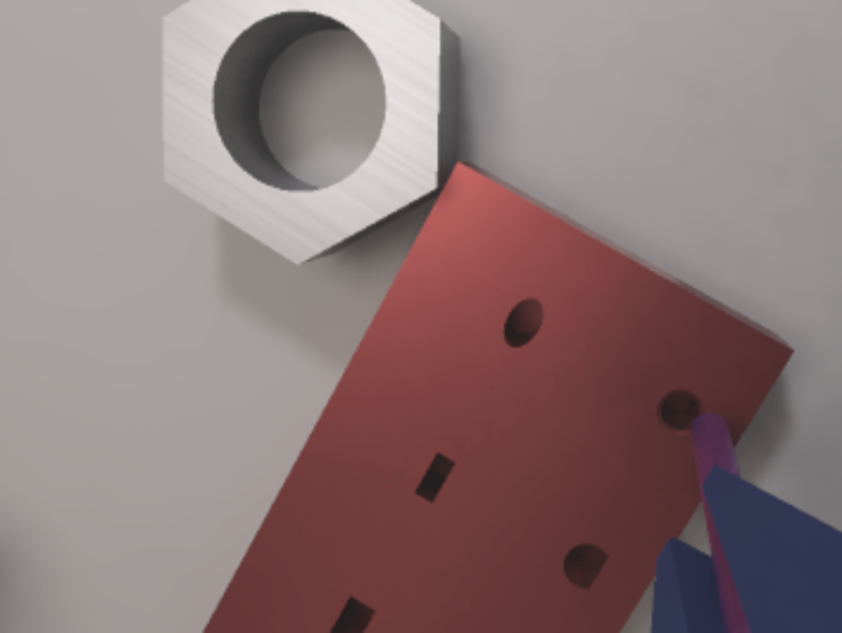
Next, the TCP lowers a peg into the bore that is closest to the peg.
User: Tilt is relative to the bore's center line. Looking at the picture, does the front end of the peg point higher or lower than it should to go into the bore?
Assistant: higher
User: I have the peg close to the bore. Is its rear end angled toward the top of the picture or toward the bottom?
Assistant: Bottom
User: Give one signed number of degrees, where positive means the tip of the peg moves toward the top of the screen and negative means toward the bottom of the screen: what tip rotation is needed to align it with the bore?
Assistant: -8
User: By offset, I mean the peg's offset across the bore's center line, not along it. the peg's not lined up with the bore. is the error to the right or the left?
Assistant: to the right
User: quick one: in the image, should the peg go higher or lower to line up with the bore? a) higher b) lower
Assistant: a
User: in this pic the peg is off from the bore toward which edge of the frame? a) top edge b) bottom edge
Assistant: b
